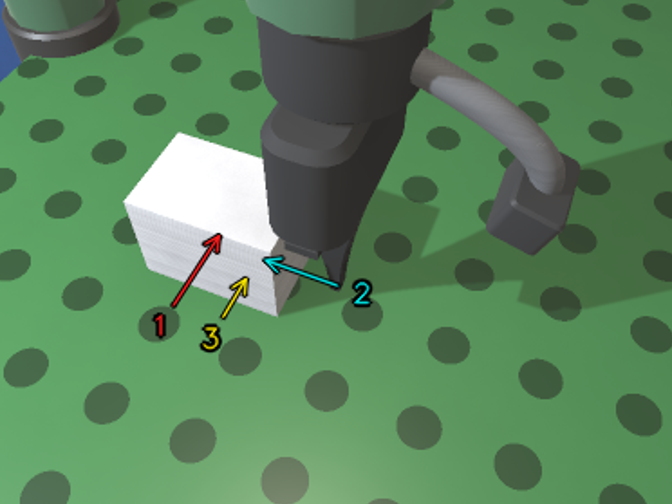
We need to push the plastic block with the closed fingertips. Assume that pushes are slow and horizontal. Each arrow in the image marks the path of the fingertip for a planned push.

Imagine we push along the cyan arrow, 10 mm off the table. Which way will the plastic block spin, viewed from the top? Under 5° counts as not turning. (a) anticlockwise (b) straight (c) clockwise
b

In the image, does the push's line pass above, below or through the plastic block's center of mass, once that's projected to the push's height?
Through it

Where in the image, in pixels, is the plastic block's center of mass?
(227, 224)

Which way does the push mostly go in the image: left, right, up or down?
left

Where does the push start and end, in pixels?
From (337, 285) to (266, 260)
